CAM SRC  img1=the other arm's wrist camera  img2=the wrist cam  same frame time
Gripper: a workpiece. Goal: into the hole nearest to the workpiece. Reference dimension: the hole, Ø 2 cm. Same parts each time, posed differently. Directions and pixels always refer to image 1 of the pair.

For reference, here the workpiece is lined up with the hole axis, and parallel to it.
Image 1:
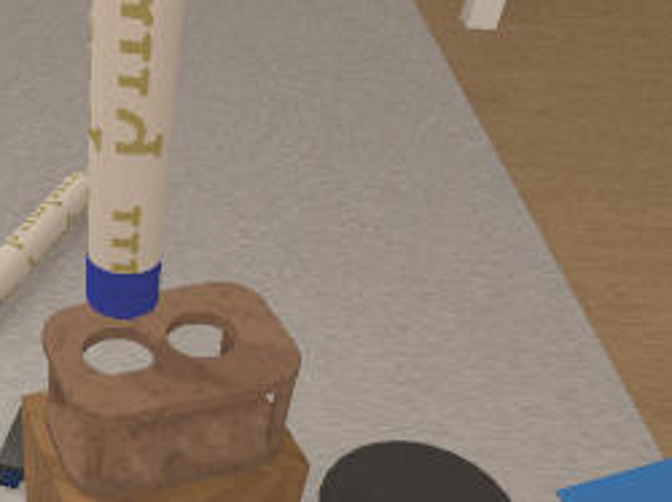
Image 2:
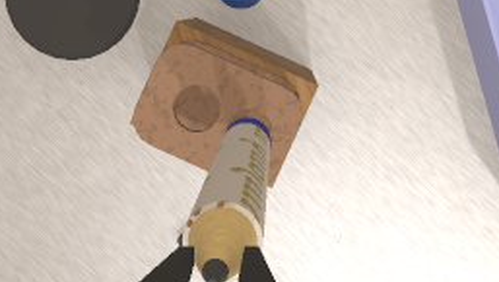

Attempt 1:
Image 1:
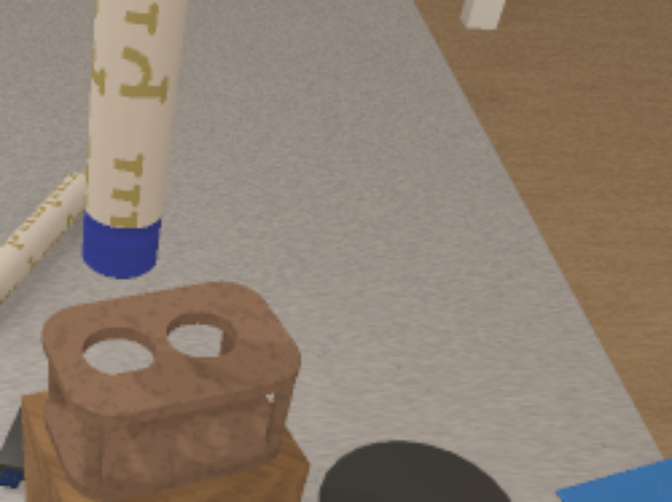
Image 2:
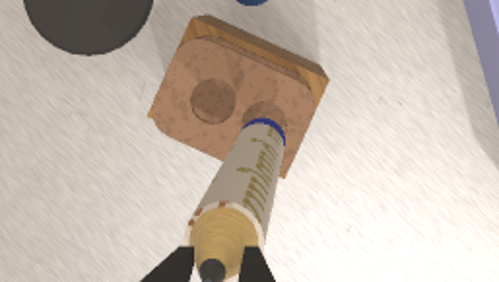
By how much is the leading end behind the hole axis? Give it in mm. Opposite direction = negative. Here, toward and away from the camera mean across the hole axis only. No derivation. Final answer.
+1.3

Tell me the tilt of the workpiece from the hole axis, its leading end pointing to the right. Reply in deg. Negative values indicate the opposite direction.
-2
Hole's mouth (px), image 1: [119, 350]
